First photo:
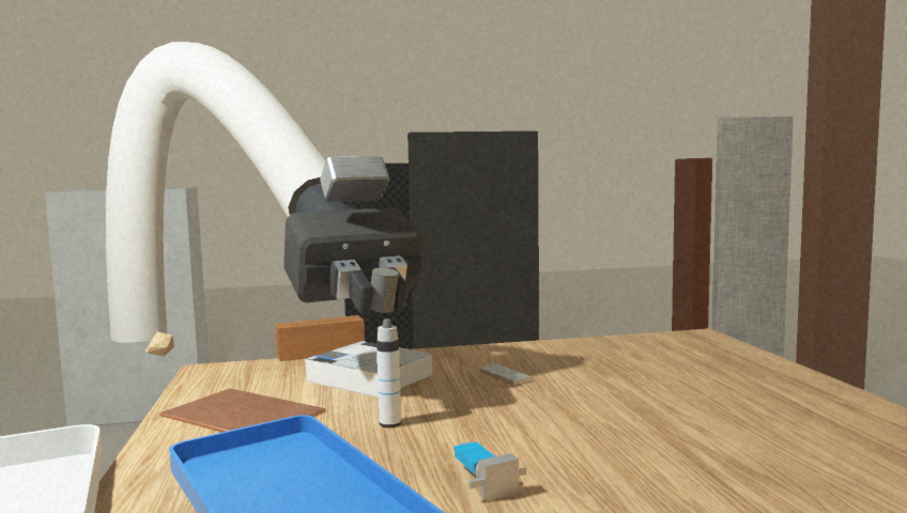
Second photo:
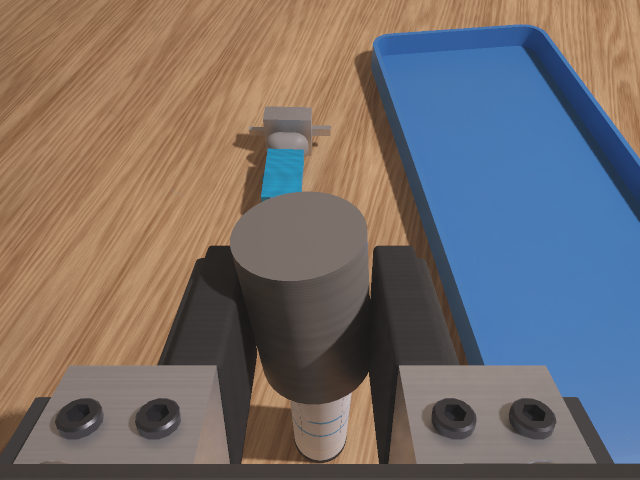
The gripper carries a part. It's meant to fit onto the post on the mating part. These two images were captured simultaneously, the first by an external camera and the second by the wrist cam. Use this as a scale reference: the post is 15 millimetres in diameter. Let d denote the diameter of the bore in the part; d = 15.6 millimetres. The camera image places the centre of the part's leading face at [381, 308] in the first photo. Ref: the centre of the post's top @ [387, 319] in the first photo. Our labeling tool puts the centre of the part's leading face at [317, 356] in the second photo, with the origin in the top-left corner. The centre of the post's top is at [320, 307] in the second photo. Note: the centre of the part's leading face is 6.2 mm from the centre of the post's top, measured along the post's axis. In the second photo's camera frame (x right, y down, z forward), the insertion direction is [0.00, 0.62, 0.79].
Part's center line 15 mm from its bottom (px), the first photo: [383, 289]
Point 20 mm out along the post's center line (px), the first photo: [386, 292]
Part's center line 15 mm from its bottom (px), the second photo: [308, 298]
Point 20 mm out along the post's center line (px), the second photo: [321, 247]
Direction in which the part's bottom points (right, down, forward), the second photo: [0.09, 0.75, 0.65]
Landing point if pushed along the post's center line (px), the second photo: [317, 371]
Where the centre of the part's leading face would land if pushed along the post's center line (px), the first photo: [381, 316]
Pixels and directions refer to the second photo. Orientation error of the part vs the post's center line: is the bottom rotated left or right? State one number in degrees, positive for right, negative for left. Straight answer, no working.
5
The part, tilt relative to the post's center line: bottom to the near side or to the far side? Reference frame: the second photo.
Near side
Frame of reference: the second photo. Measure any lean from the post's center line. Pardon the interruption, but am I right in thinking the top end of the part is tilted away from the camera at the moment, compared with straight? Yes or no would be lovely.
Yes
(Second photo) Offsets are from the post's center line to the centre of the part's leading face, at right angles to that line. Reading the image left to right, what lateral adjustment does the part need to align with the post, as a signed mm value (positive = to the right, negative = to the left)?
+0.7 mm
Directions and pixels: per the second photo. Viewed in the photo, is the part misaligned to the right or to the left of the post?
Left
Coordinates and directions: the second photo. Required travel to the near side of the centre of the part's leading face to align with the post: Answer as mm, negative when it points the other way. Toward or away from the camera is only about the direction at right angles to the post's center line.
-13.6
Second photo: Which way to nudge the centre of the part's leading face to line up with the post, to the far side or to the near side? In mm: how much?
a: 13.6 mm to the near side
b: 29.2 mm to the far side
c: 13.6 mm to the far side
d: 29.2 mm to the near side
c
